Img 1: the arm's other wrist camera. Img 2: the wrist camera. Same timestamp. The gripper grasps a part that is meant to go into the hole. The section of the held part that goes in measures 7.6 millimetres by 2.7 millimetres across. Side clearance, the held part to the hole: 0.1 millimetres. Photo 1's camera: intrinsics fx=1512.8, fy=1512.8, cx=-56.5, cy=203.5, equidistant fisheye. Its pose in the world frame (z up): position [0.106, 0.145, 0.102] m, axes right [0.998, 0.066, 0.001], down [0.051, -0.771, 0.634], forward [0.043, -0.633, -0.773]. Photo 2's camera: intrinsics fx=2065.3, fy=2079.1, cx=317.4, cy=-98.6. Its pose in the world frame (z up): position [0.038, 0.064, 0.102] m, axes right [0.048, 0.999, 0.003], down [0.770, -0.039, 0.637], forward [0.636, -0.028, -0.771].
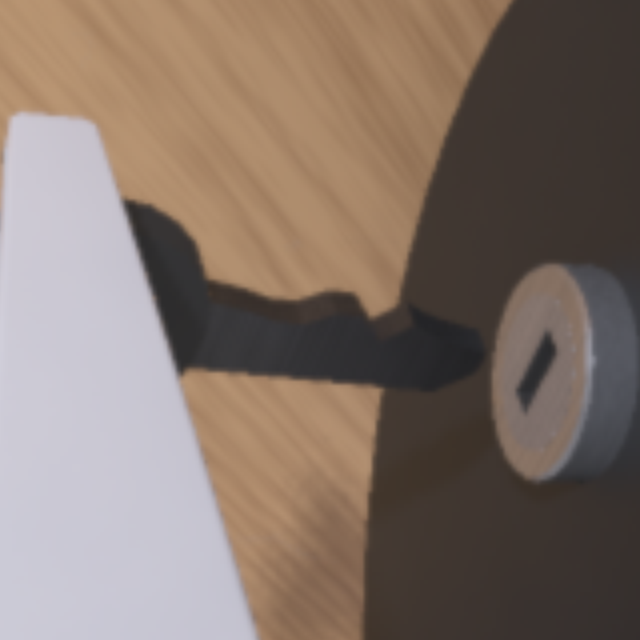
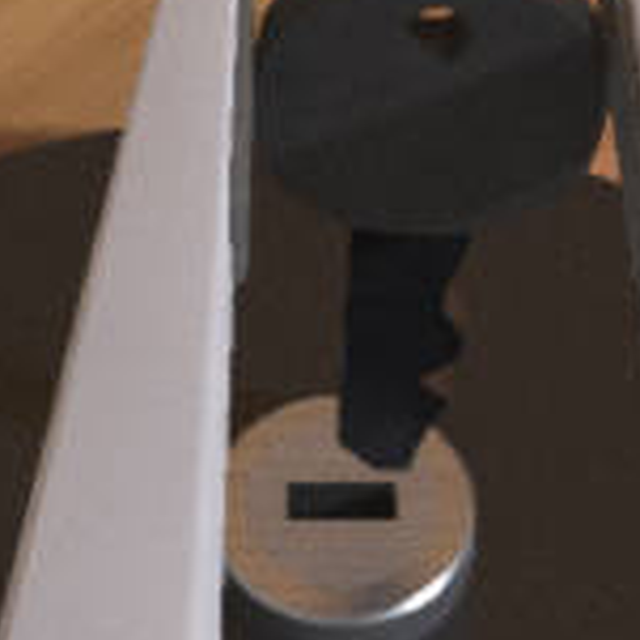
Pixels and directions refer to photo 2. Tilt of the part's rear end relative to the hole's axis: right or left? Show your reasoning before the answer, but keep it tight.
Tip at [390, 454]
30 mm back along its center line: [422, 141]
If it were straight, that would be at [402, 140]
The difference has a component of 21.0 px right
At about 17.25 px/mm, that's 21.0 / 17.25 = 1.2 mm
Its rear end leans asin(1.2 / 30) = 2° that way, so its tip points left
Answer: Right
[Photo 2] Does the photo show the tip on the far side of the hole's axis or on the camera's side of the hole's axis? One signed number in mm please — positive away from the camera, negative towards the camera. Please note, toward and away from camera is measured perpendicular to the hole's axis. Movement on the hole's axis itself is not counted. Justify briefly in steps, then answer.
Photo 2: tip at [390, 454], hole at [341, 501]
Photo 1: tip at [477, 351], hole at [536, 371]
Let g be the gap along the axis, d the offset away from photo 2's camera, and s the offset to the right in photo 2
s ≈ 3.3 mm
In photo 2 it looks 3.1 mm out along the axis: 0.56 g + 0.83 d - 0.02 s = 3.1
In photo 1 it looks 5.0 mm out along the axis: 0.89 g + 0.31 d - 0.33 s = 5.0
Solving: g = 7.2 mm, d = -1.0 mm
Answer: -1.0
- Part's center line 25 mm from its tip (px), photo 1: [190, 321]
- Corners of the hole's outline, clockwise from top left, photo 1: [548, 326], [558, 351], [525, 416], [516, 390]
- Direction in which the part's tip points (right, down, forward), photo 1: [0.99, 0.12, 0.10]
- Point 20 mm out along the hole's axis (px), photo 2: [343, 316]
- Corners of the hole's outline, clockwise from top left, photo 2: [285, 482], [396, 482], [398, 520], [285, 520]
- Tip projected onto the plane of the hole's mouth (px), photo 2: [388, 517]
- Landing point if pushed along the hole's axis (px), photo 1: [554, 356]
